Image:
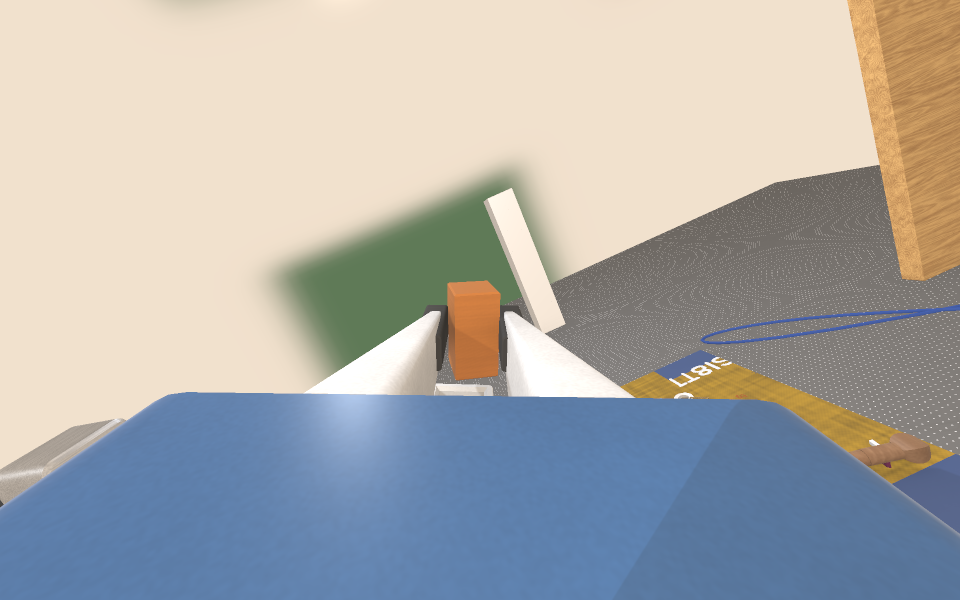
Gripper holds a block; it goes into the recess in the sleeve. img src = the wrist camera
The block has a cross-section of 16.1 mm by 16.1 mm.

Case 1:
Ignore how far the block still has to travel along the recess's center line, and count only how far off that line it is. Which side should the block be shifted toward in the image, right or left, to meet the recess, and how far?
Left, 4.2 mm
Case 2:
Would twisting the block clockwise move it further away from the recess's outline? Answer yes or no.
No
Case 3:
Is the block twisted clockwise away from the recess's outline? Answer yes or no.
No
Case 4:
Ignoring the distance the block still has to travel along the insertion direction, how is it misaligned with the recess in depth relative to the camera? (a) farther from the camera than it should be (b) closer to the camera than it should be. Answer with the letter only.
a
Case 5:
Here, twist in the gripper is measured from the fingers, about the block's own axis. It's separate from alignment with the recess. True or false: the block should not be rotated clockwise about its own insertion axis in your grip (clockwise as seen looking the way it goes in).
False
